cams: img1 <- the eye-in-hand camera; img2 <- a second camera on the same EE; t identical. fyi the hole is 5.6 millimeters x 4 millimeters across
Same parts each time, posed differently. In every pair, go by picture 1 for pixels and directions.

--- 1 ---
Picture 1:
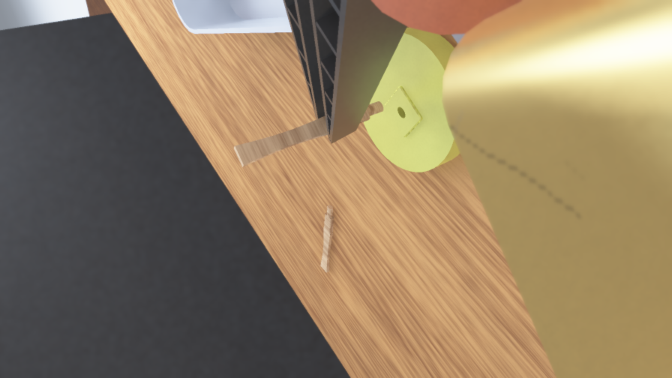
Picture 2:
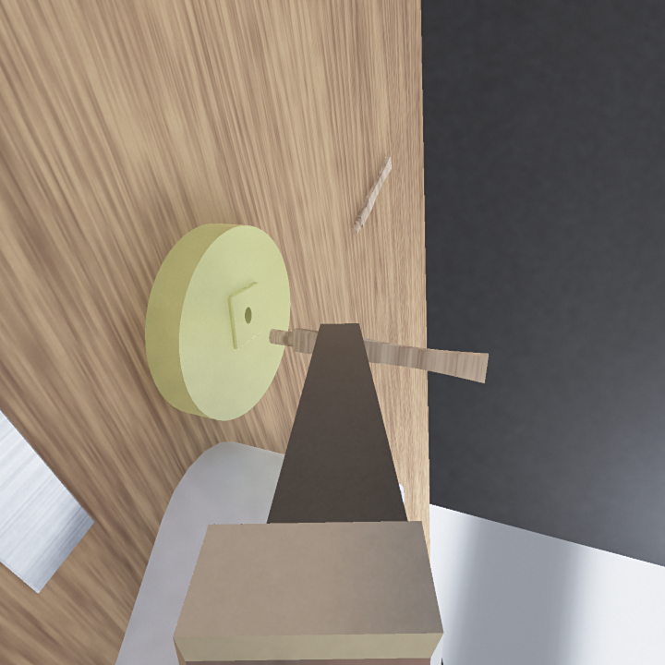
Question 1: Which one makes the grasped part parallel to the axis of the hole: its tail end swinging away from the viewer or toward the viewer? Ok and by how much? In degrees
5° toward
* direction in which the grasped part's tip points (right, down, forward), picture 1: [0.84, -0.36, 0.41]
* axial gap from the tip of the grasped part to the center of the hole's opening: 7.8 mm

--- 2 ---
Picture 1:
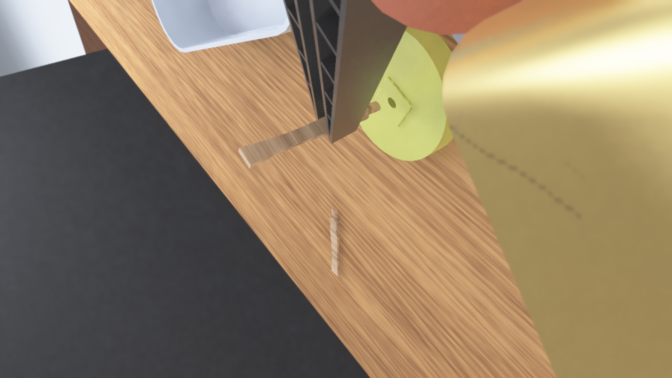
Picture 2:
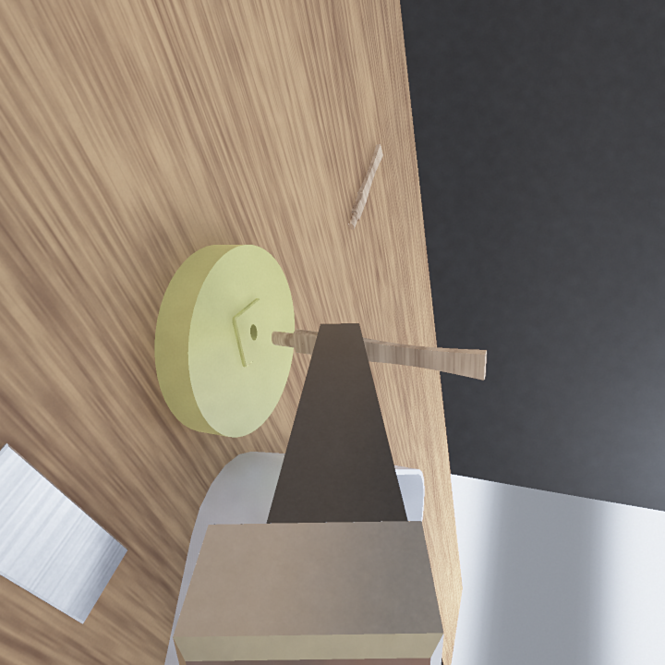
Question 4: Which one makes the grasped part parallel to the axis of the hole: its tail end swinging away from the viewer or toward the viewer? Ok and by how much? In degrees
1° away
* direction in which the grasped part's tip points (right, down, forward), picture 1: [0.78, -0.38, 0.50]
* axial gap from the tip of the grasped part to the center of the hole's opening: 6.5 mm

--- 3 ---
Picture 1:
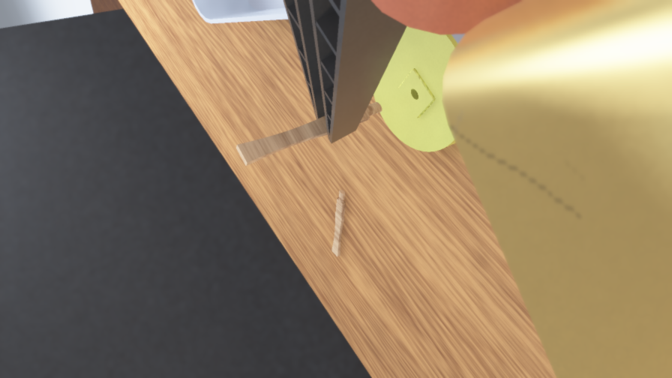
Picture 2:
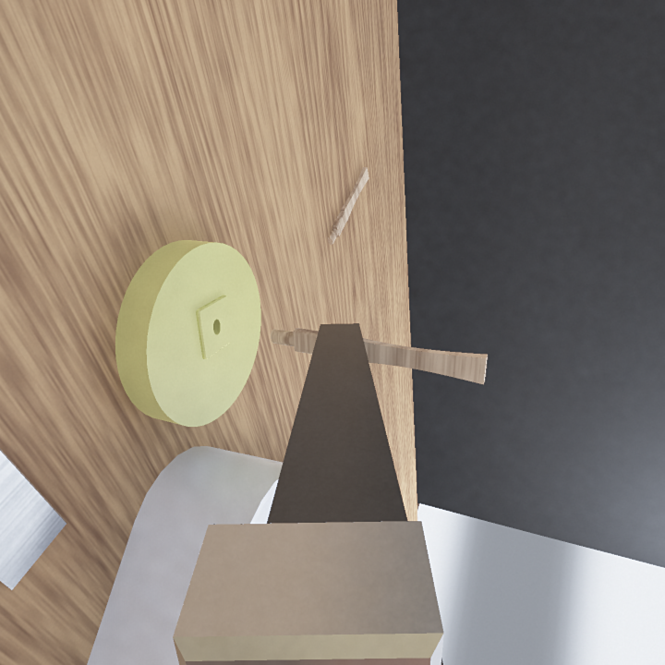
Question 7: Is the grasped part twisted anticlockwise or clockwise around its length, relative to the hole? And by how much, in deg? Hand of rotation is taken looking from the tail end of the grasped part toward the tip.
0°
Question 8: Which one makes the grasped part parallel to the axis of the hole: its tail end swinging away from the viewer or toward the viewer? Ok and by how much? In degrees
0°
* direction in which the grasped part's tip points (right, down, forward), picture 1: [0.80, -0.35, 0.48]
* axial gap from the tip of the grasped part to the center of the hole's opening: 21.5 mm

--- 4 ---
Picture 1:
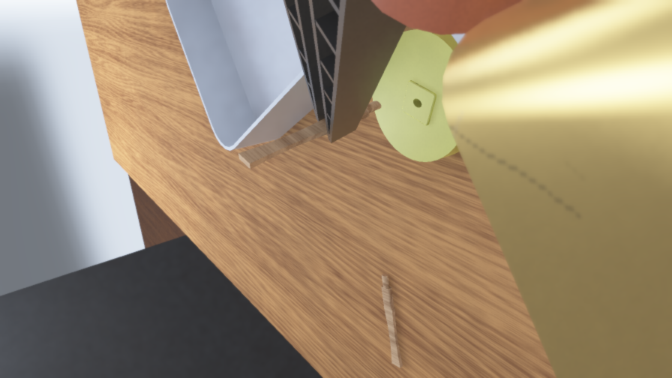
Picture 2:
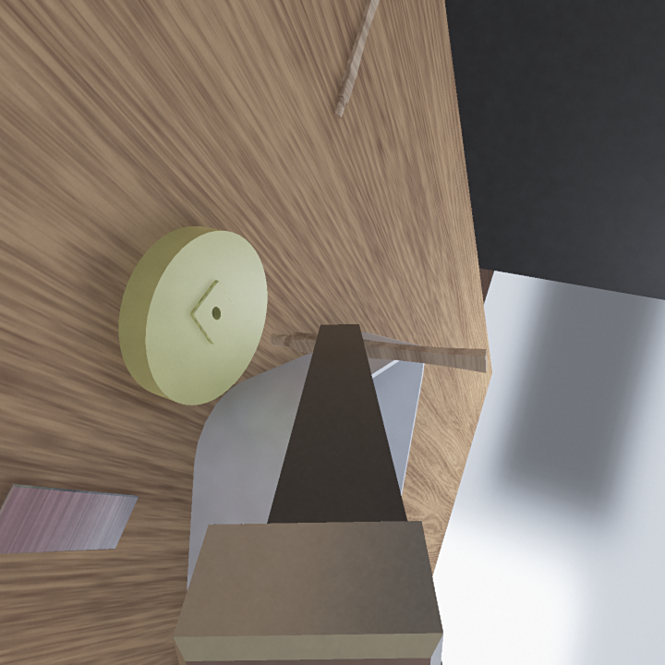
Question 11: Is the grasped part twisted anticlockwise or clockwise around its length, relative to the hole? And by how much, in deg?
0°
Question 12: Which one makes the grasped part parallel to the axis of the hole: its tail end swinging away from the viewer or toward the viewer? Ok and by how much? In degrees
3° toward
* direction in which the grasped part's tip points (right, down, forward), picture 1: [0.78, -0.40, 0.48]
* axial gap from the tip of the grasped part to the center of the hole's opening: 26.0 mm

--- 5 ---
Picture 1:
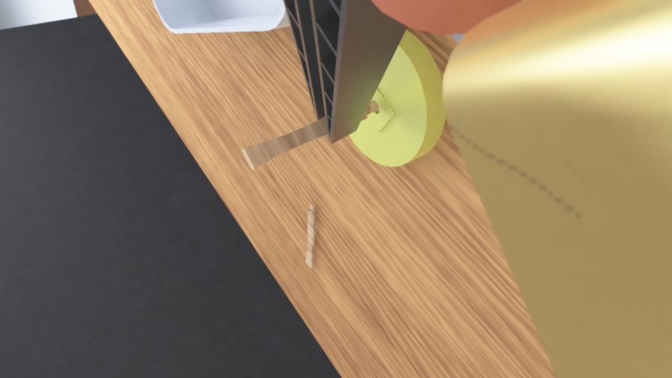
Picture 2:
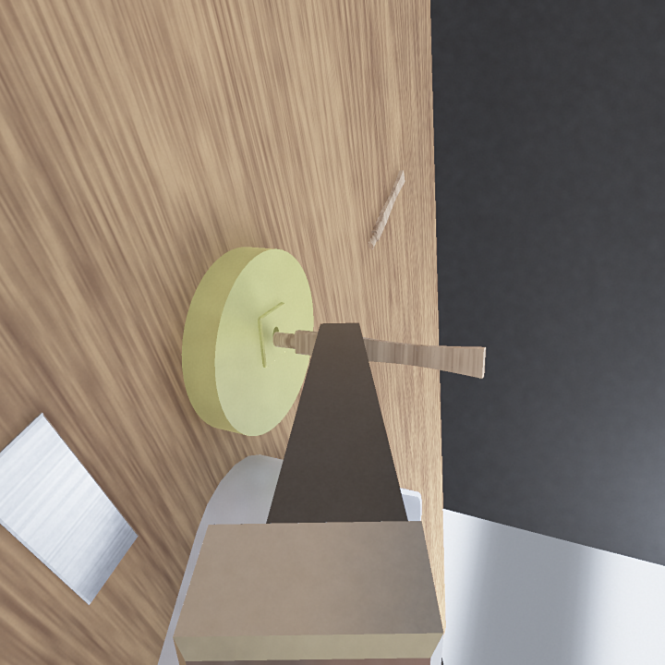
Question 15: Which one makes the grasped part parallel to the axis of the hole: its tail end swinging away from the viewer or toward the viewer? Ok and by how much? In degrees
4° away
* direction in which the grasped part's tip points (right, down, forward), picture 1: [0.74, -0.39, 0.55]
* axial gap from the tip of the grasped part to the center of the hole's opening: 1.7 mm
